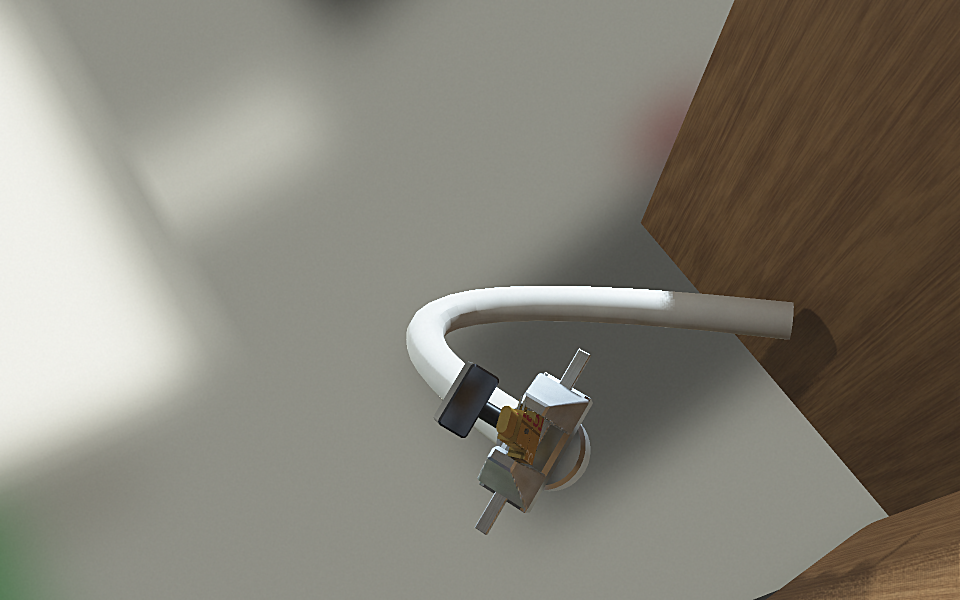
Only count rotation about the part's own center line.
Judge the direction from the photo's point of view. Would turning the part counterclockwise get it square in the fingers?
No

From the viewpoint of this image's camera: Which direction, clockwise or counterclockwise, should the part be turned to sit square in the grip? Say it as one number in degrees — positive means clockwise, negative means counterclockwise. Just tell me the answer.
+18
